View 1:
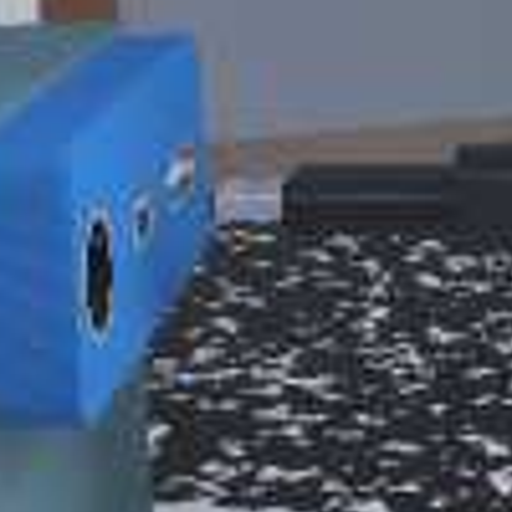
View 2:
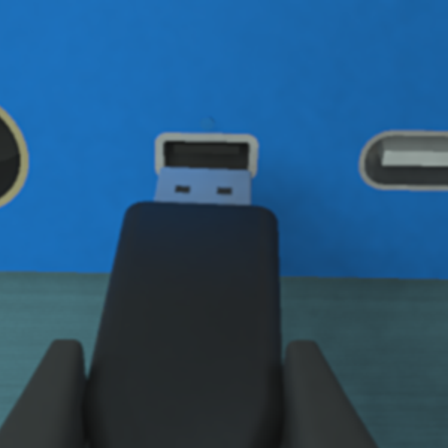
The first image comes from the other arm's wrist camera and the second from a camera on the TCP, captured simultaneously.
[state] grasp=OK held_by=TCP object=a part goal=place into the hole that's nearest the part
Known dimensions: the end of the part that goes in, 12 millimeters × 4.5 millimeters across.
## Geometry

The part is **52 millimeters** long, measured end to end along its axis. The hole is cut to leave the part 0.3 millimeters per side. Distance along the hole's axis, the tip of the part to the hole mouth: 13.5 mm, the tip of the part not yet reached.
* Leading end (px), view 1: [220, 200]
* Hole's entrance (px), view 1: [144, 219]
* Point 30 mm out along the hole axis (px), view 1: [318, 217]
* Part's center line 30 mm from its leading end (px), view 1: [396, 199]
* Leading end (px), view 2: [205, 183]
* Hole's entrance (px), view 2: [206, 157]
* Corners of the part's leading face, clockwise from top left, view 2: [160, 166], [251, 169], [249, 200], [160, 196]
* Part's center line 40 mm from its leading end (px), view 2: [185, 388]
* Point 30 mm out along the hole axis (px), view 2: [204, 276]
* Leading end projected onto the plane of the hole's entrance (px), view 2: [205, 136]
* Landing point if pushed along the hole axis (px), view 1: [143, 201]

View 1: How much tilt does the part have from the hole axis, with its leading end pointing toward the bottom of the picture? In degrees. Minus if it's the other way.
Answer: 0

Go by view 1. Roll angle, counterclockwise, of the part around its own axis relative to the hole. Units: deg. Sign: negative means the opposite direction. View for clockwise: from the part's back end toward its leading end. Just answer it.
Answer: 0

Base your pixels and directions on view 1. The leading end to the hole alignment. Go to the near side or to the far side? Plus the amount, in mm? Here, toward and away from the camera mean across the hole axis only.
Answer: Far side, 0.9 mm

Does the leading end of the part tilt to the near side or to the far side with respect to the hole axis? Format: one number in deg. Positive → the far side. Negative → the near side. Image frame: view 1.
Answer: 2

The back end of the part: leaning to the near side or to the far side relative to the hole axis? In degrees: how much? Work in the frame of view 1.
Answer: Near side, 2°
